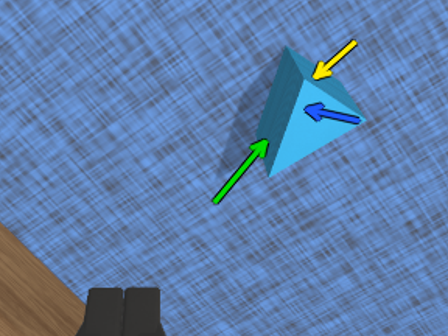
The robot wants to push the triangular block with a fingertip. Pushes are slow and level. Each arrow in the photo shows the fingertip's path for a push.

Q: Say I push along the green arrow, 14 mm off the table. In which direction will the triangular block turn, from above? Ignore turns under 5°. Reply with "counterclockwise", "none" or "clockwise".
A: none
